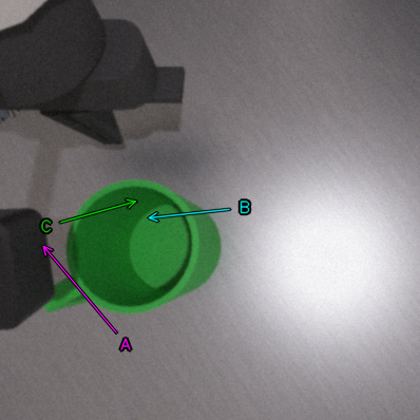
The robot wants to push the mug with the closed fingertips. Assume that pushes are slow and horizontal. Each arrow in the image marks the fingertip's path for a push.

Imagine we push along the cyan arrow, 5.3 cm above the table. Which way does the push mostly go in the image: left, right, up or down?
left

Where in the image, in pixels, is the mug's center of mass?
(151, 251)

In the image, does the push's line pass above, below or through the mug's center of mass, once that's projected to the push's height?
Above it

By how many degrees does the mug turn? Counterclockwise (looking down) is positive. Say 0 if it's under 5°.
31
